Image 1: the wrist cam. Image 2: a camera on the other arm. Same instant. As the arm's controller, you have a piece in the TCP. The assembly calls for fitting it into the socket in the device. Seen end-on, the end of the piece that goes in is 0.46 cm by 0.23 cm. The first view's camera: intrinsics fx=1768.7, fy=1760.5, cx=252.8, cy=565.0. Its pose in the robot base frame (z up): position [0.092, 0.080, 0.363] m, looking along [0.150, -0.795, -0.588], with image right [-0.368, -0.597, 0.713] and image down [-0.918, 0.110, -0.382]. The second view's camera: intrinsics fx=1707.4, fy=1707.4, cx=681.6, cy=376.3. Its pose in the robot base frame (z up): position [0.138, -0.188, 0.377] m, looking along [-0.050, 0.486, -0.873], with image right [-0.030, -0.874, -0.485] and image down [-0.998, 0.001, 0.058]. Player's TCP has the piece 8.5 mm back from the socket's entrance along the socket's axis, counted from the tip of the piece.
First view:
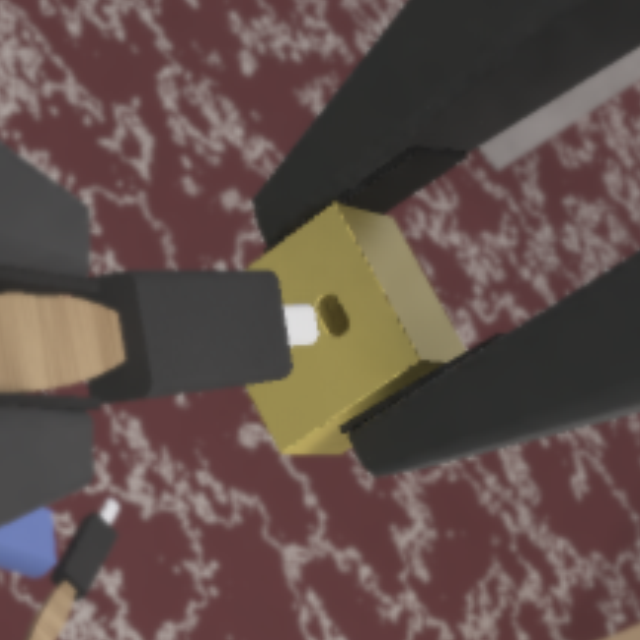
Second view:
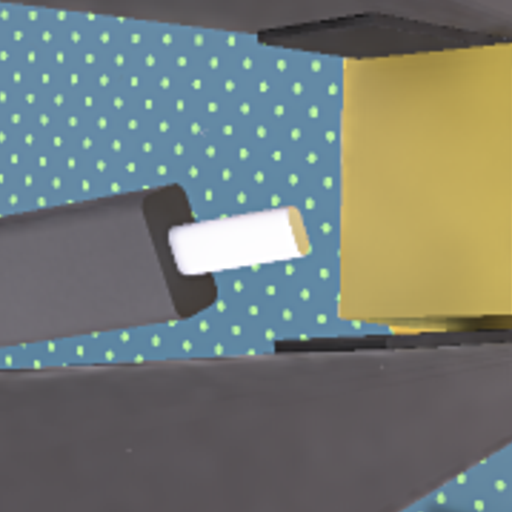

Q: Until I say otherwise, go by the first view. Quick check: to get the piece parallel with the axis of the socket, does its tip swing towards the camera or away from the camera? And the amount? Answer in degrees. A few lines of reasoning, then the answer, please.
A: If it were straight, the piece would be seen about 28° from end-on
It's seen about 25° from end-on
Its back end leans 28 - 25 = 3° towards the camera, so its tip points away from the camera
=> Towards, 3°
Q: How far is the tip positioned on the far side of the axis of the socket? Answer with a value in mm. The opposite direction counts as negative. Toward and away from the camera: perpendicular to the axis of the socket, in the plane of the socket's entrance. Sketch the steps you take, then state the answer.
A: The first view: tip at (307, 324), socket at (332, 315)
The second view: tip at (298, 230), socket at (383, 204)
Let g be the gap along the axis, d the offset away from the first view's camera, and s the offset downward in the first view
s ≈ 1.4 mm
In the first view it looks 2.6 mm out along the axis: 0.46 g + 0.89 d - 0.01 s = 2.6
In the second view it looks 7.6 mm out along the axis: 0.86 g - 0.44 d - 0.26 s = 7.6
Solving: g = 8.5 mm, d = -1.5 mm
=> -1.5
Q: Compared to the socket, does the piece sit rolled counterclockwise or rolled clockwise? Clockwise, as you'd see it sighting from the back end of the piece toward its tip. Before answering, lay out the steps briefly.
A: Across its tip, its midline runs from (304, 304) to (311, 343)
Matched to the socket, that would run from (297, 307) to (317, 340)
So it's rolled about 23° clockwise
=> Clockwise
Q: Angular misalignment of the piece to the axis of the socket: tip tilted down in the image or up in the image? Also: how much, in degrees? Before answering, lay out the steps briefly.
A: Tip at (307, 324)
50 mm back along its center line: (66, 341)
If it were straight, that would be at (43, 287)
The difference has a component of 49.6 px down in the image
At about 11.43 px/mm, that's 49.6 / 11.43 = 4.3 mm
Its back end leans asin(4.3 / 50) = 5° that way, so its tip points up in the image
=> Up, 5°
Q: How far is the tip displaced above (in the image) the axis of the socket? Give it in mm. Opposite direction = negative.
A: -1.4
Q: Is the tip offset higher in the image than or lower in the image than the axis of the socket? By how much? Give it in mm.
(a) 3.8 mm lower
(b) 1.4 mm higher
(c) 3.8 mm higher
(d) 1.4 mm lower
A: d
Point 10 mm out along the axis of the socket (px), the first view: (291, 309)
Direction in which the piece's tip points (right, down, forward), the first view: [0.45, -0.15, 0.88]
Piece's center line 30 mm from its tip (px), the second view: (31, 276)
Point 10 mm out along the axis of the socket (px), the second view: (285, 209)
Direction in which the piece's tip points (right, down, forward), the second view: [0.92, -0.11, -0.36]
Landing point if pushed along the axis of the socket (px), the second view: (381, 226)
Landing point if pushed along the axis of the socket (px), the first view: (341, 328)
